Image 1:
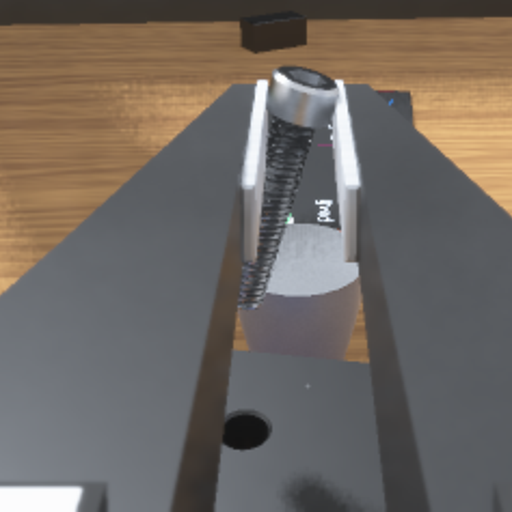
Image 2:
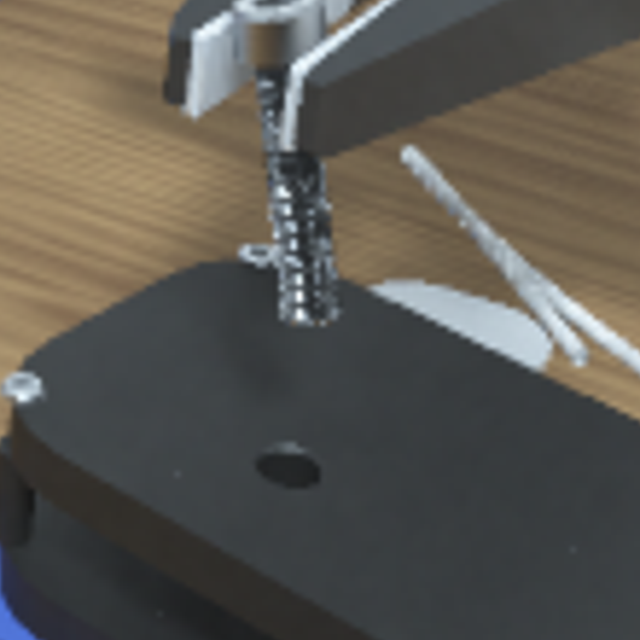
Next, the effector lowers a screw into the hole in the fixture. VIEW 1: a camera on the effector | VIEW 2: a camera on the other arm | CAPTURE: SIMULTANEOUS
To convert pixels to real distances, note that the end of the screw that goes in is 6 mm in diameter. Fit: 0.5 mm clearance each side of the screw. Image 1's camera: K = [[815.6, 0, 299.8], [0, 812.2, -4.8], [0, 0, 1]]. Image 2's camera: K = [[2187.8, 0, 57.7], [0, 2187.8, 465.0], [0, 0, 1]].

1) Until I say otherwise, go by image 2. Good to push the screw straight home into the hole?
No. Swing the screw's tail end 15° right and 6° closer to the camera, pivoting on its tip. Move the screw 1.3 mm farther from the camera. Then guide it straight in.
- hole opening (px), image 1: [244, 429]
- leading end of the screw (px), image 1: [242, 298]
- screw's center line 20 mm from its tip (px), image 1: [280, 169]
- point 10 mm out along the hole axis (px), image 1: [243, 367]
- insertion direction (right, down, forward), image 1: [0.00, 0.98, 0.21]
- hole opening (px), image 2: [290, 466]
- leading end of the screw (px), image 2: [312, 315]
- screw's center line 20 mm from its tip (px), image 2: [291, 132]
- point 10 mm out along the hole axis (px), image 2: [303, 390]
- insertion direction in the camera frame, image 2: [-0.08, 0.81, 0.59]
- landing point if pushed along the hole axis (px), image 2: [285, 472]
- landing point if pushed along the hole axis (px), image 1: [244, 422]
